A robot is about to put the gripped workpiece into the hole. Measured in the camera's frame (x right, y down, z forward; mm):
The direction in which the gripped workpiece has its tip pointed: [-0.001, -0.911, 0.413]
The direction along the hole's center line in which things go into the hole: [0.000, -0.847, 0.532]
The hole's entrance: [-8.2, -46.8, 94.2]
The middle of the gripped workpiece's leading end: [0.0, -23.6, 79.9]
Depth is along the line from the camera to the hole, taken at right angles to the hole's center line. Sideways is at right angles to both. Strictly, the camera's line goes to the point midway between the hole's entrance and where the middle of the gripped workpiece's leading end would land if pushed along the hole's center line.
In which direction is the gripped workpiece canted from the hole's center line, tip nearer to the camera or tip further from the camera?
Nearer
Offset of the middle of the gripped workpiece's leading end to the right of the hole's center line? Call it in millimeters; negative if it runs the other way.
+8.1
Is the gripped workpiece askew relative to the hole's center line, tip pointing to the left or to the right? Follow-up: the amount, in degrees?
Left, 1°
